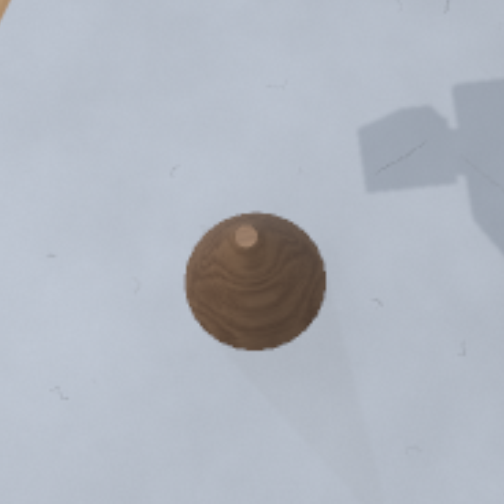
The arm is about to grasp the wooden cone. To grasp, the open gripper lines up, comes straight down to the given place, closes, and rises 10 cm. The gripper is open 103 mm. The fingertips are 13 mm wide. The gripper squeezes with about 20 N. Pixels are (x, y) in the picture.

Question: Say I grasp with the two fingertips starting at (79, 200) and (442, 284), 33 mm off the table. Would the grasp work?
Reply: Yes.
